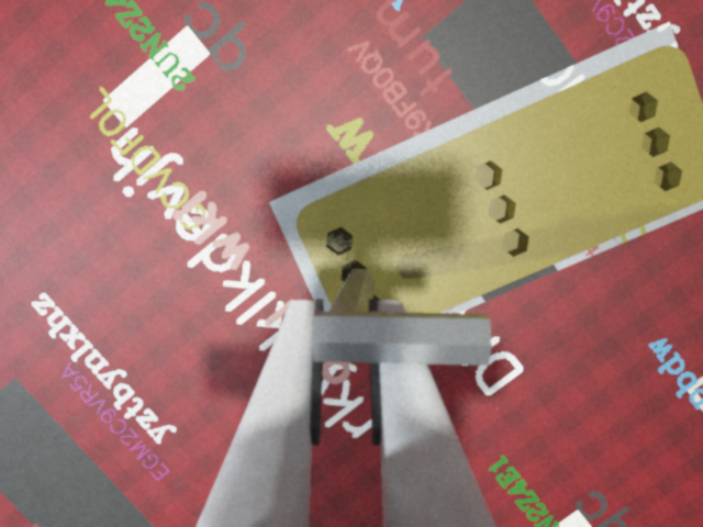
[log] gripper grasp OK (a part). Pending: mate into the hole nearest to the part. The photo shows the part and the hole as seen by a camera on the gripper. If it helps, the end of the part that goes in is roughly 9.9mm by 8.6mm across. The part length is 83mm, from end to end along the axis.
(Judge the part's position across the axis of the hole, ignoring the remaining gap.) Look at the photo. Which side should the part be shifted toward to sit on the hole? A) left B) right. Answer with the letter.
A

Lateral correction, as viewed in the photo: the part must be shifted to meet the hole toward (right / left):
Left

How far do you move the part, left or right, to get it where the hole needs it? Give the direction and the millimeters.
1.7 mm left

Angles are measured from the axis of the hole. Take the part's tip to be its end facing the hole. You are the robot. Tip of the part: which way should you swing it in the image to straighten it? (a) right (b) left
b

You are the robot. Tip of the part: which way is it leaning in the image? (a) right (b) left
a

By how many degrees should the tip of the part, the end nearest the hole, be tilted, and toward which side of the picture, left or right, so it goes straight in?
3.9° to the left

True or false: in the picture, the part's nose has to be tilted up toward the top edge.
True

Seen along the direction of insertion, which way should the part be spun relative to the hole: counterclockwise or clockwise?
It should be spun counterclockwise.
